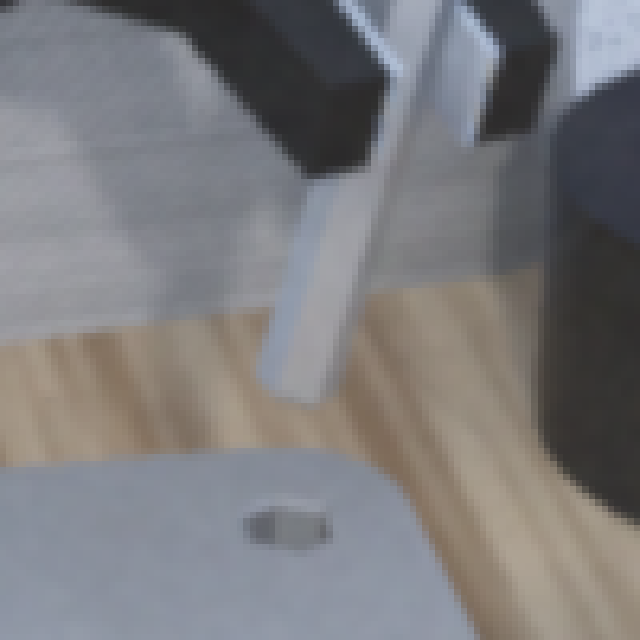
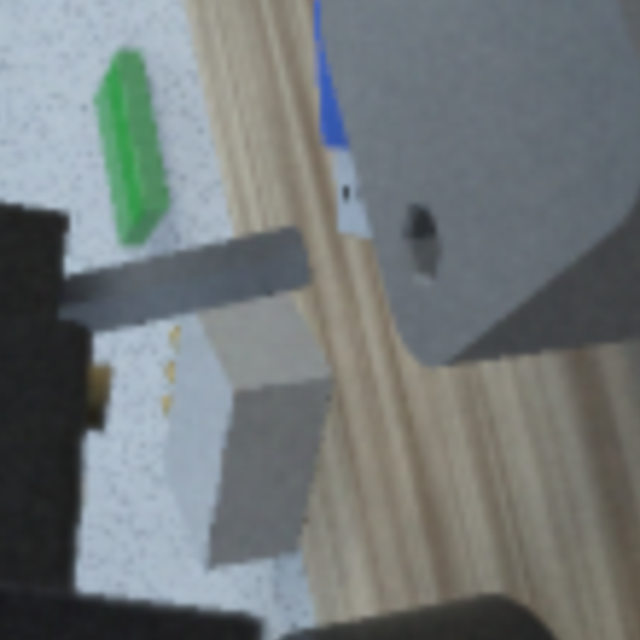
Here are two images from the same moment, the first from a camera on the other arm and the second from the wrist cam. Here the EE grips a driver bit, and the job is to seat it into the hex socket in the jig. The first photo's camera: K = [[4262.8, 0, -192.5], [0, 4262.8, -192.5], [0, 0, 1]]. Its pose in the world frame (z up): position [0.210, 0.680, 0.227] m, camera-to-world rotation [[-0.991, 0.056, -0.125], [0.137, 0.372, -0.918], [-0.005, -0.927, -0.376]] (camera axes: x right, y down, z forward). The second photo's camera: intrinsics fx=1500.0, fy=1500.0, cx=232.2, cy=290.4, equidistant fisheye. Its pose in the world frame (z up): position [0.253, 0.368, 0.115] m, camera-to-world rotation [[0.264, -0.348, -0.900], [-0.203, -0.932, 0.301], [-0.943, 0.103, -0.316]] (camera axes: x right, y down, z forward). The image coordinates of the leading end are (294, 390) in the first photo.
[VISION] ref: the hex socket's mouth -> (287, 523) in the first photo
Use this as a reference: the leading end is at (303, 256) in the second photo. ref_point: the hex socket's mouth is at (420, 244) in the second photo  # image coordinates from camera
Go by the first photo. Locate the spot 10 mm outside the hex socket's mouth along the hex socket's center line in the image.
(293, 407)
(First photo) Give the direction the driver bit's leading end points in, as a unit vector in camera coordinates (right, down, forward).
[-0.23, 0.92, 0.30]
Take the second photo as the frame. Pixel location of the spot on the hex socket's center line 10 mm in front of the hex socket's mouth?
(319, 254)
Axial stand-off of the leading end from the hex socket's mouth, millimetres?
11.5 mm
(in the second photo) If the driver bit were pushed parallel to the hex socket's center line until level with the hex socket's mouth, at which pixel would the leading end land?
(420, 244)
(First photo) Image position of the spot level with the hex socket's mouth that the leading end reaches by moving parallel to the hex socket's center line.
(288, 523)
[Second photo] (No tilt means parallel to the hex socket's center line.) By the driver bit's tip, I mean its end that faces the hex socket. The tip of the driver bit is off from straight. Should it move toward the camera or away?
away
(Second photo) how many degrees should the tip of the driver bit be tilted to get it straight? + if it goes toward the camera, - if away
-12.7°
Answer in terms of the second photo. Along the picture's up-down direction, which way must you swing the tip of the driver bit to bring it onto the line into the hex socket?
Downward
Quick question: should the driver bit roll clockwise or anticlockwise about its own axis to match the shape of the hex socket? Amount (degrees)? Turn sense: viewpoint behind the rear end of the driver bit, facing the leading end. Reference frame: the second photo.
15.8° clockwise
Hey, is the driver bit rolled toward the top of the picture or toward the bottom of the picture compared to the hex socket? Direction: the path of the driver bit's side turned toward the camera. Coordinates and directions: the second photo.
Up
